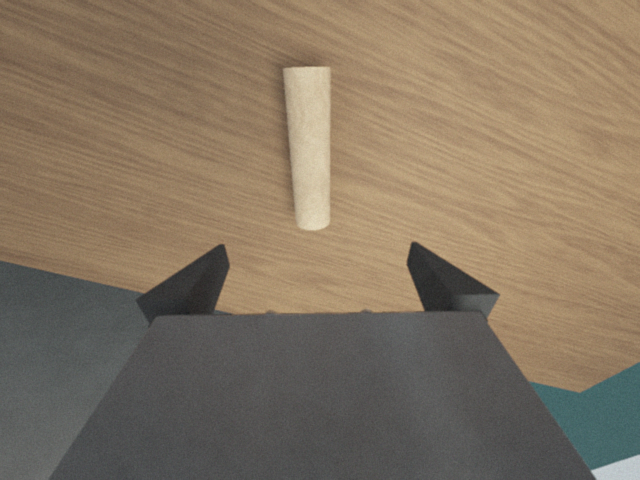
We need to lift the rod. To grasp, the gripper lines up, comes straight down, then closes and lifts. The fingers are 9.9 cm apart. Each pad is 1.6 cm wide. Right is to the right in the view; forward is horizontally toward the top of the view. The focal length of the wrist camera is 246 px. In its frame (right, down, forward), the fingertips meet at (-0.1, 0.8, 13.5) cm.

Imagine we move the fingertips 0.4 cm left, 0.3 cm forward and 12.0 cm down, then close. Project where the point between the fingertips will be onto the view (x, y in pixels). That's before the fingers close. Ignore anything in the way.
(312, 175)

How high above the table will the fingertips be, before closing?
1.6 cm

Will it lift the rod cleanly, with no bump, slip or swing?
Yes

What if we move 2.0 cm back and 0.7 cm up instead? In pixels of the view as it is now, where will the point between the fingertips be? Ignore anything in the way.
(318, 289)

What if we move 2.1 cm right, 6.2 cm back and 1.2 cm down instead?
(347, 312)

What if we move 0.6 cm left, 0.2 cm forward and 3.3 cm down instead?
(308, 221)

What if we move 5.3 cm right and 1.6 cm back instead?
(408, 274)
